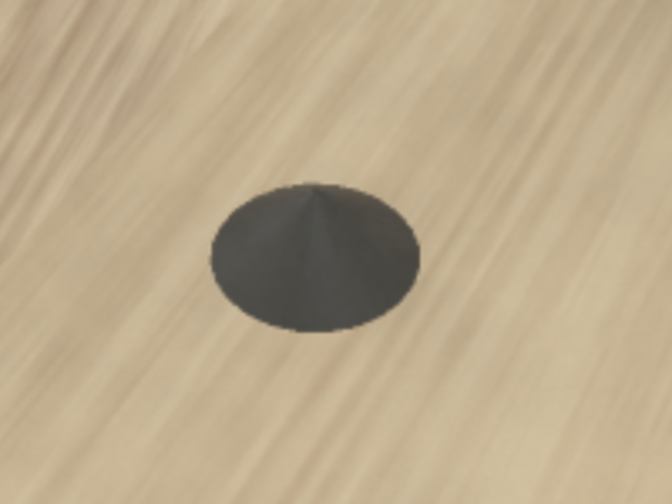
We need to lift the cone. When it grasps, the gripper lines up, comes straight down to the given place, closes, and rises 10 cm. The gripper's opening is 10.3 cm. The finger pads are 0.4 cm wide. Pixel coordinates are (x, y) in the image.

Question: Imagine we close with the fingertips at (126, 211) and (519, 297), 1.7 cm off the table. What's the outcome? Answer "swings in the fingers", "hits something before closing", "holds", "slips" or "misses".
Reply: misses
